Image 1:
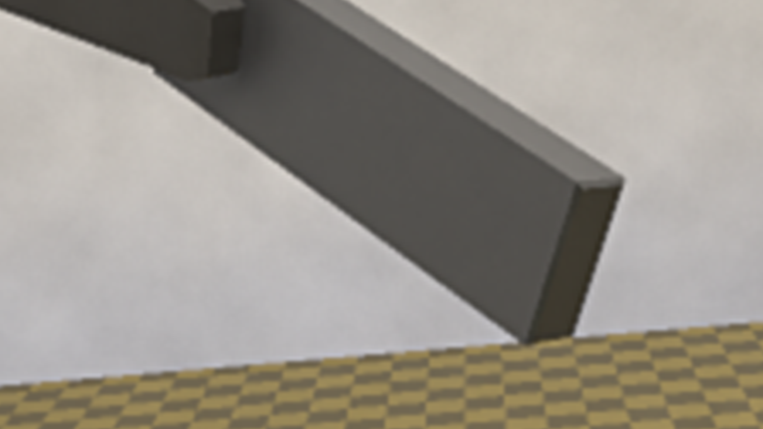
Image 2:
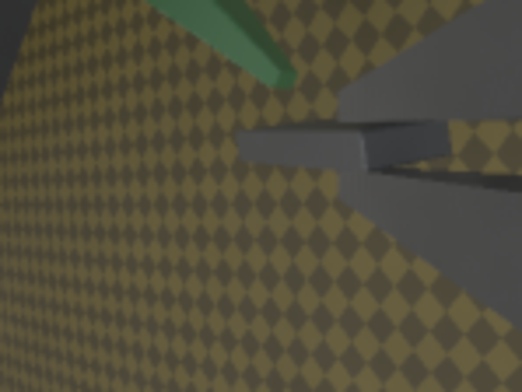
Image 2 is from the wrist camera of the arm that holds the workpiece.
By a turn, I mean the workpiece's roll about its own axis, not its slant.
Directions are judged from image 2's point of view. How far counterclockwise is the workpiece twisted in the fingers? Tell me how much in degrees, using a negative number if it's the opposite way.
9
